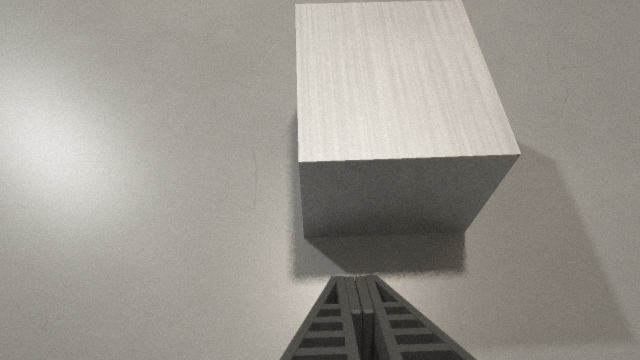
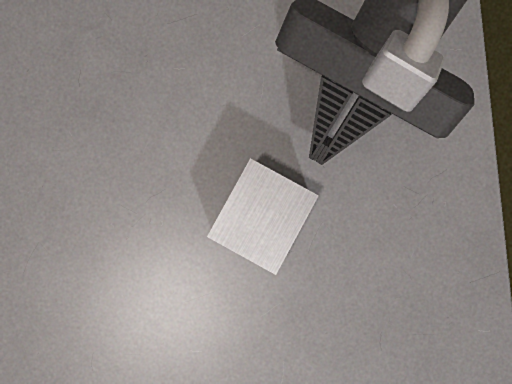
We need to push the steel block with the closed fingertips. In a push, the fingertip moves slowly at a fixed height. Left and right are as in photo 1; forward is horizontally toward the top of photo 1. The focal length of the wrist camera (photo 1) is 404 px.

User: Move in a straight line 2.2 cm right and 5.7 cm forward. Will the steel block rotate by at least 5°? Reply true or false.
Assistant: true
